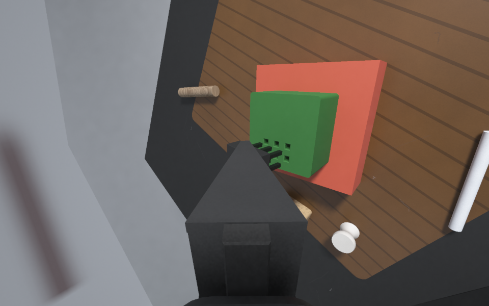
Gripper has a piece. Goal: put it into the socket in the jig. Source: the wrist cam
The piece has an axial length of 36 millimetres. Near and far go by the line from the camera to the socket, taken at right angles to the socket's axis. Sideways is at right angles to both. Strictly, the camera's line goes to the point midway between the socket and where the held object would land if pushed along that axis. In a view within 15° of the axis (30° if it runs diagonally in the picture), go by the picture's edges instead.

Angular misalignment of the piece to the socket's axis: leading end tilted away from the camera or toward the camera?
toward

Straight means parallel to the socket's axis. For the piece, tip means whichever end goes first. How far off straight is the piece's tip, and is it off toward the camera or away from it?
8°, toward the camera

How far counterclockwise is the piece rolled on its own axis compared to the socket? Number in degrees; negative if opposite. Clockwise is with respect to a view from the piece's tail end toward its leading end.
-3

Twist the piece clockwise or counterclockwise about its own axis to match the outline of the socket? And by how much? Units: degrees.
counterclockwise, 3°

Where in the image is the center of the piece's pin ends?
(269, 154)

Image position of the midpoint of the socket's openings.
(275, 150)

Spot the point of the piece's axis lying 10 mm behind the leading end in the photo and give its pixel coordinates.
(262, 156)

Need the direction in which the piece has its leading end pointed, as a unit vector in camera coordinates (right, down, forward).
[0.76, -0.24, 0.61]

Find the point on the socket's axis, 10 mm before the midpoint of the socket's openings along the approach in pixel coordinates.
(269, 152)

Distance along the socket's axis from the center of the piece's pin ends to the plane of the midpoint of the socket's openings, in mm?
11.5 mm

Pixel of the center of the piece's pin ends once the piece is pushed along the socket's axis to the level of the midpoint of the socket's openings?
(276, 151)
